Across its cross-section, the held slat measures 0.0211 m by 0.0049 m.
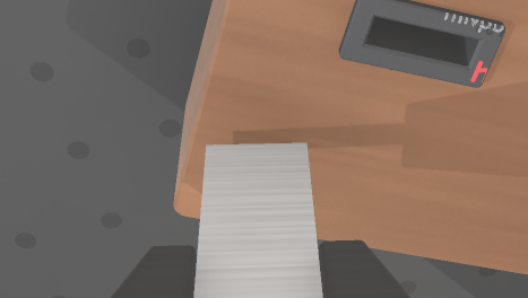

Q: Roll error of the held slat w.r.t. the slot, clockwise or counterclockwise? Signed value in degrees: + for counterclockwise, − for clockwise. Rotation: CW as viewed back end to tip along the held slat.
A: 15
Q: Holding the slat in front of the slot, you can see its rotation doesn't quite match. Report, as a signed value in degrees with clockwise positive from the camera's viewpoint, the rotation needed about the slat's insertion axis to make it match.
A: +15 degrees
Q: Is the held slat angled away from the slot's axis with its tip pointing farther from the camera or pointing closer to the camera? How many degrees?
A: 0 degrees
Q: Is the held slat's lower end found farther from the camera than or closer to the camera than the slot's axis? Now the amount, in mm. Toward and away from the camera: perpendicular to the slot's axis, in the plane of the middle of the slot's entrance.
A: 18 mm farther
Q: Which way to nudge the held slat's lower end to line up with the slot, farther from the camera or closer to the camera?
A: closer
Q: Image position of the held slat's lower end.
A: (256, 152)
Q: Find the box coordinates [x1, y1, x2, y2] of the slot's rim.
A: [365, 17, 480, 67]
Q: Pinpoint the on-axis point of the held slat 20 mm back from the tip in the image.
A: (257, 215)
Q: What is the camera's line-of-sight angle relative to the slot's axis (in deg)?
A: 31
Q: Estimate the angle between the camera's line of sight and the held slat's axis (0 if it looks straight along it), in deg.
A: 36
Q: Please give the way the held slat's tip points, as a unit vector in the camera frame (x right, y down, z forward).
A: [-0.07, -0.46, 0.88]
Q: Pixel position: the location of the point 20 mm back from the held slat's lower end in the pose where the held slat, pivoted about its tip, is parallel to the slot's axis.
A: (257, 216)
